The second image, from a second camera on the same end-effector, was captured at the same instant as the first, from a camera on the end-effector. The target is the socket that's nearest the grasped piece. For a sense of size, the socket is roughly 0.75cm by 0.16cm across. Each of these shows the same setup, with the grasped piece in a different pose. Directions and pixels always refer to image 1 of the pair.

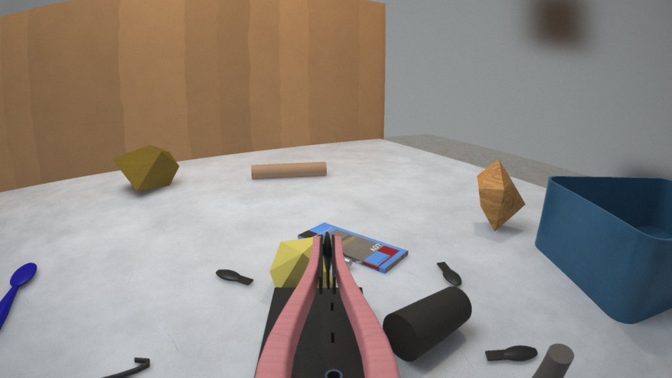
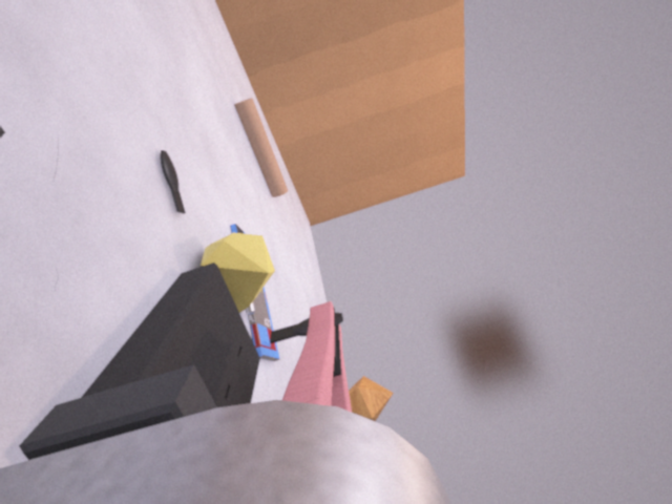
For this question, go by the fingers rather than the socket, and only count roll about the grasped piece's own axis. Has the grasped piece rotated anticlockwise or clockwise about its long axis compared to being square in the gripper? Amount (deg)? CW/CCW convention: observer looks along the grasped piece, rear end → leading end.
Anticlockwise, 6.1°

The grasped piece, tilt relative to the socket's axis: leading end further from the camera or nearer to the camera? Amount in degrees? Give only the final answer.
Further, 2.3°

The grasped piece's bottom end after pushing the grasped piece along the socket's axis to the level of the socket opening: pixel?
[328, 306]

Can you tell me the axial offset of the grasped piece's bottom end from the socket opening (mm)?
14.8 mm

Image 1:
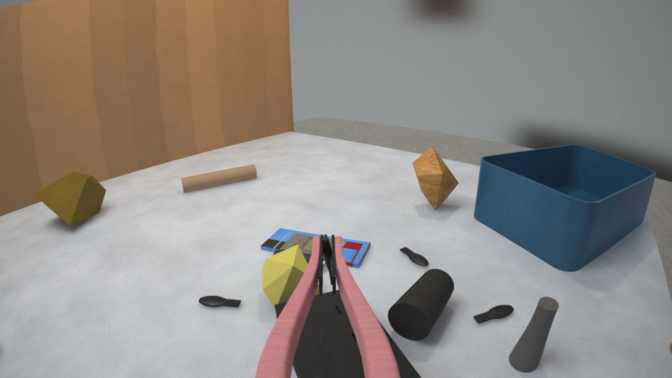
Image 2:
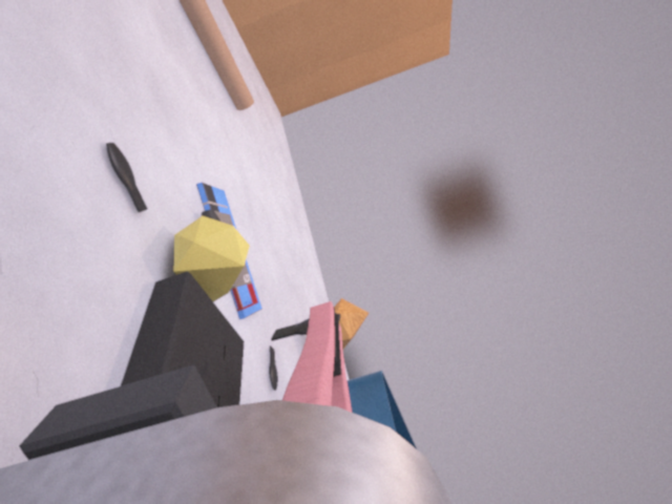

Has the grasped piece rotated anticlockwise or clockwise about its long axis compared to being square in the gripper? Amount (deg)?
Anticlockwise, 0.7°

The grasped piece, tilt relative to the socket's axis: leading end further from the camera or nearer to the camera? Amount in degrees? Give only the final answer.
Further, 11.8°

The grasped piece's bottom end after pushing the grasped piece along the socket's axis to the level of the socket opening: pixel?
[333, 314]

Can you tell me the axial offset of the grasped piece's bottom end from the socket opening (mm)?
25.7 mm

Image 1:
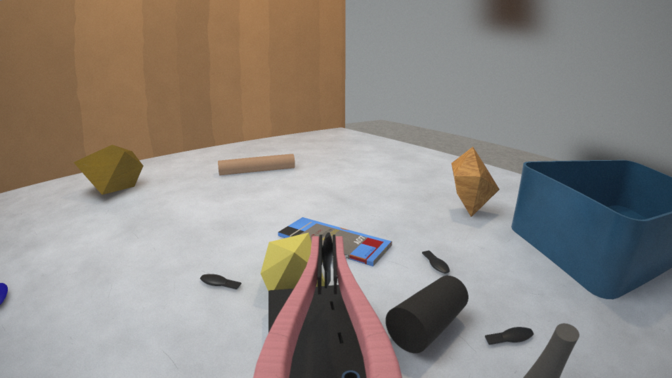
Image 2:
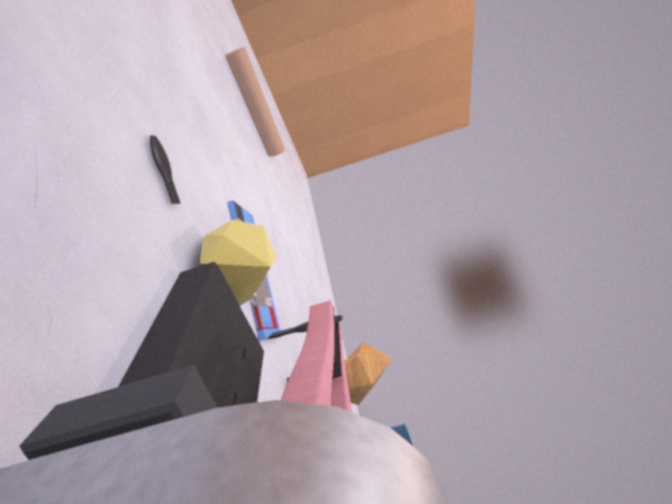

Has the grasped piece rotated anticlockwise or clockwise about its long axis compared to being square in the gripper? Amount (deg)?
Clockwise, 18.1°

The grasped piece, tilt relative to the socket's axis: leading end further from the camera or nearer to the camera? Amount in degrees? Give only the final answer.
Further, 3.2°

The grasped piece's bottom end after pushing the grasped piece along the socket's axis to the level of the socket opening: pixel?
[328, 301]

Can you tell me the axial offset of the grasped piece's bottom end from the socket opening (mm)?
12.1 mm

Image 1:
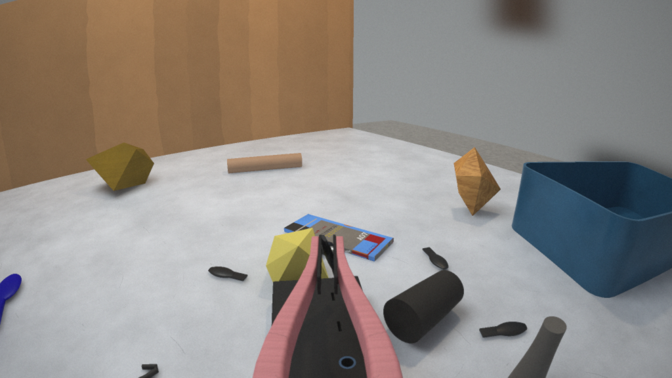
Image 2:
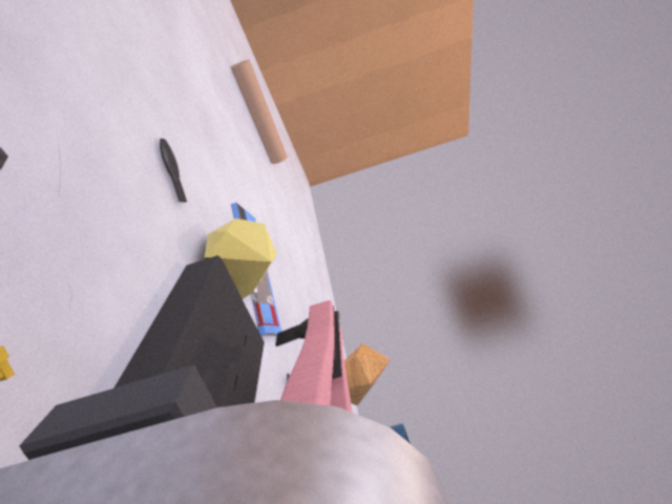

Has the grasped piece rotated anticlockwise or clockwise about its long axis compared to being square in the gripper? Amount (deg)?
Anticlockwise, 17.3°

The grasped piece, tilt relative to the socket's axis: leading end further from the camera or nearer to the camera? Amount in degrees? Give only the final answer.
Further, 12.8°

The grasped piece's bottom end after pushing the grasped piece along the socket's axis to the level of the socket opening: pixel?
[336, 299]

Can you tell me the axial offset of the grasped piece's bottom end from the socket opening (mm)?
14.4 mm

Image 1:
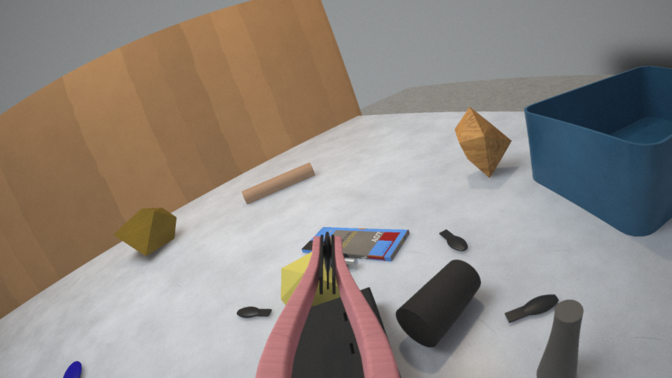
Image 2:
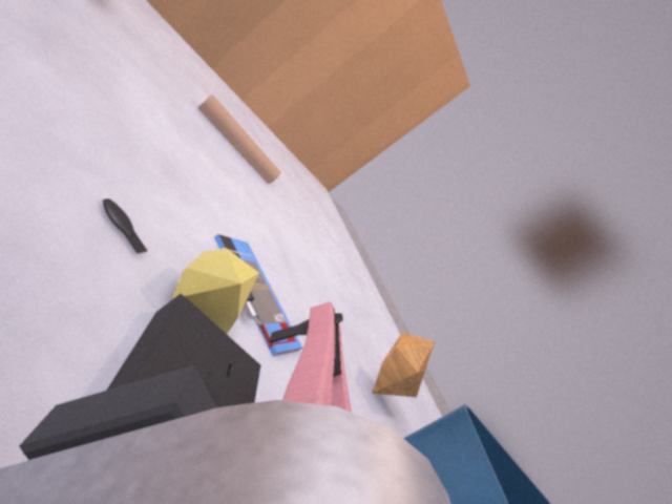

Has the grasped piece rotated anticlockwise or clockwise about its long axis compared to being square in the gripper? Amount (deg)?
0.0°

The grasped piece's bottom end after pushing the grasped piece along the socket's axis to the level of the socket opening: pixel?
[342, 316]

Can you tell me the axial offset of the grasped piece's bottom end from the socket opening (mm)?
24.8 mm
